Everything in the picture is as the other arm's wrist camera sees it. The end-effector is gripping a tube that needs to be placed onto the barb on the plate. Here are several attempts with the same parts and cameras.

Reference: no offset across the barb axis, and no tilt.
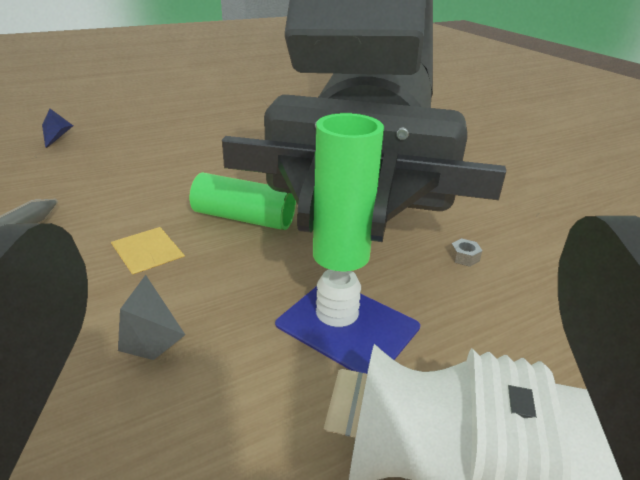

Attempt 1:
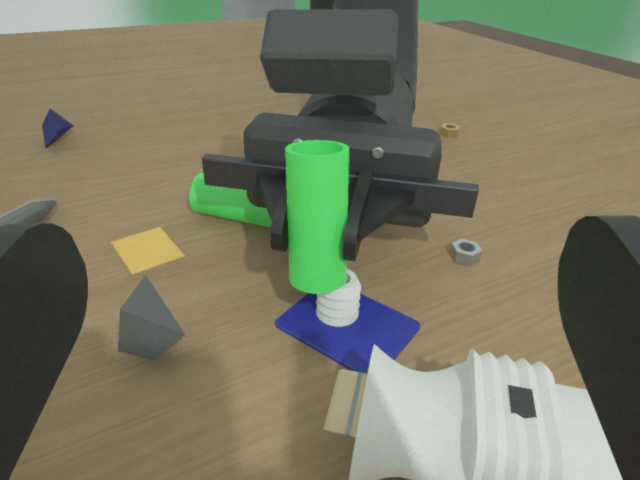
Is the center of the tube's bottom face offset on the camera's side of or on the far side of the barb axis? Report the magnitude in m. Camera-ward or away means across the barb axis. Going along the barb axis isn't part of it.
camera's side, 0.0039 m
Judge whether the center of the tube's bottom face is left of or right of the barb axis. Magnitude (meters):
left, 0.0085 m

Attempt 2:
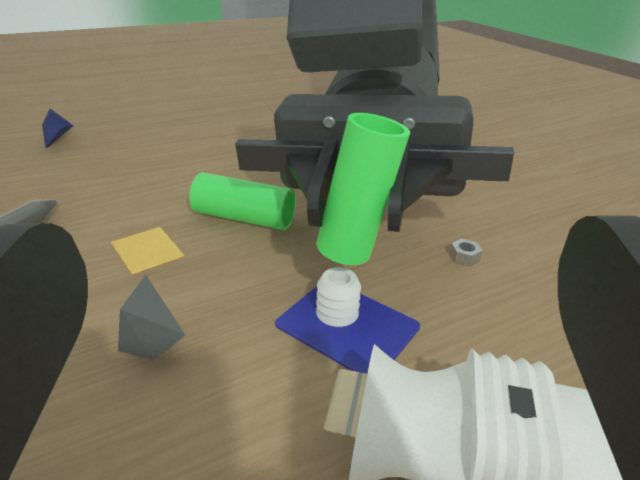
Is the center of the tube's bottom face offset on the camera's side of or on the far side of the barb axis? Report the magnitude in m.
far side, 0.0062 m
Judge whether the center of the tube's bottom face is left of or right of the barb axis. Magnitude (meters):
right, 0.0007 m

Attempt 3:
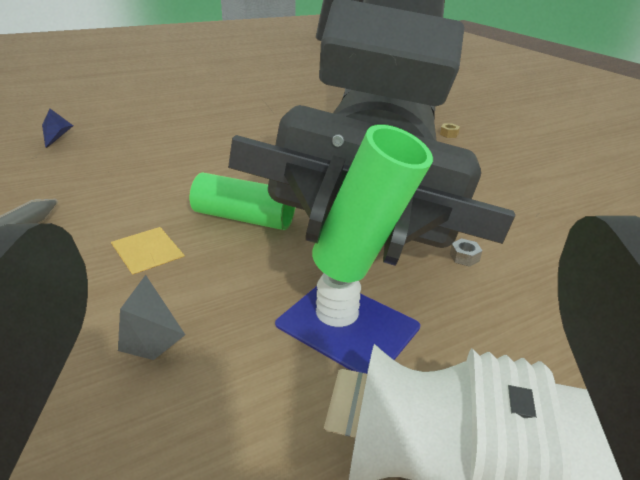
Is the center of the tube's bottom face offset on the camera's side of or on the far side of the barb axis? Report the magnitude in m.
camera's side, 0.0064 m
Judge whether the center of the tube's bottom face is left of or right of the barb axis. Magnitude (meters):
left, 0.0003 m

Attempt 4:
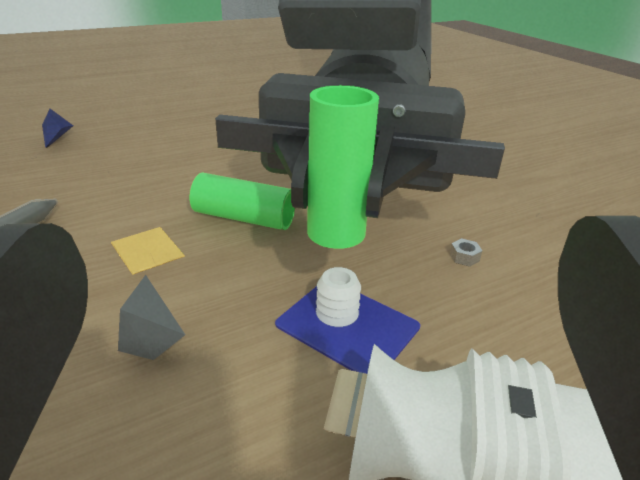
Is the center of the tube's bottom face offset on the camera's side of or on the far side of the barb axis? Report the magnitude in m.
far side, 0.0013 m
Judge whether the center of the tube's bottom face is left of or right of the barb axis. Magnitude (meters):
left, 0.0024 m

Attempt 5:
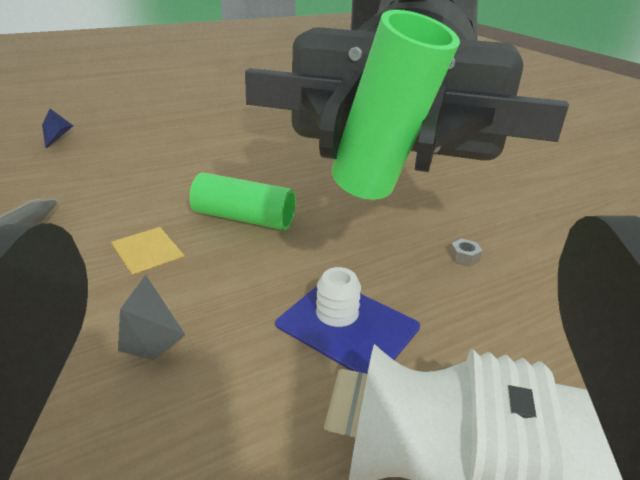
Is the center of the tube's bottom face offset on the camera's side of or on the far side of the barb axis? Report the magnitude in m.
camera's side, 0.0035 m
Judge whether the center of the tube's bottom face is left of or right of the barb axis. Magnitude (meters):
right, 0.0056 m

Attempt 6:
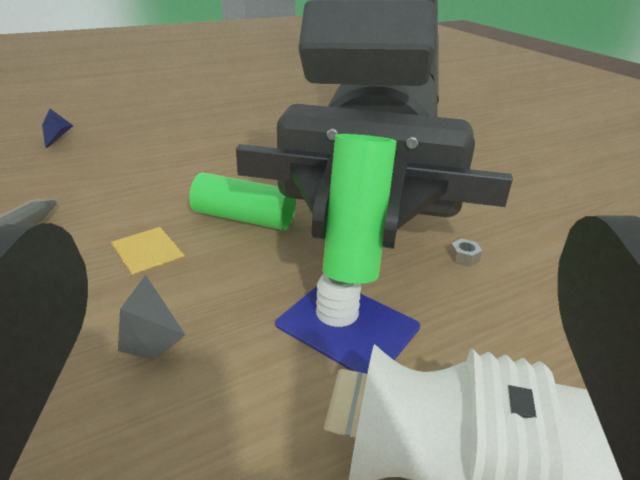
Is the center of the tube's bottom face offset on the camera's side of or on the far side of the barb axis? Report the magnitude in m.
camera's side, 0.0016 m
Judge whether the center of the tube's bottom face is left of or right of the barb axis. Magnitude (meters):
right, 0.0041 m

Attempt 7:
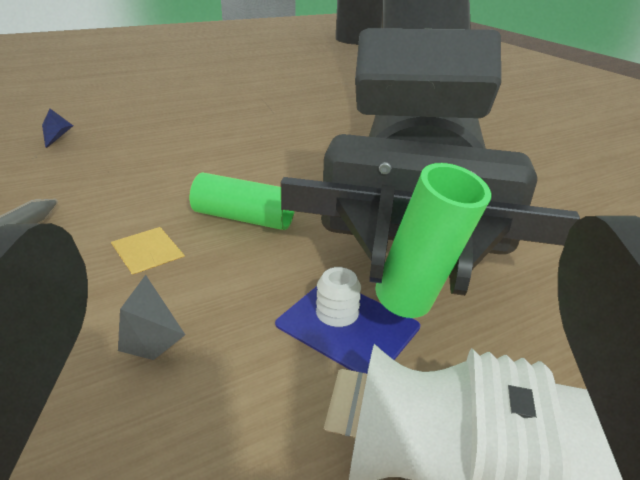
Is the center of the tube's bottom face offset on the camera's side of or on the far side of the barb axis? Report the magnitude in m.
camera's side, 0.0086 m
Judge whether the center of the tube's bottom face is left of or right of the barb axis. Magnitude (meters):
right, 0.0251 m
